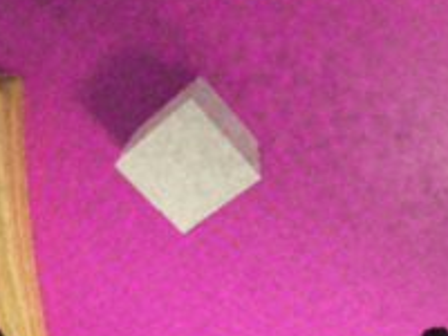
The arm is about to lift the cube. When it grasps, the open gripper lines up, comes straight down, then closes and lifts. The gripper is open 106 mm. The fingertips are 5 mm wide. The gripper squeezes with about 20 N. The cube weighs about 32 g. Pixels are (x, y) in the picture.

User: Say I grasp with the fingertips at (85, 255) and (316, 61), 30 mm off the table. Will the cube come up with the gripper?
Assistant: Yes.
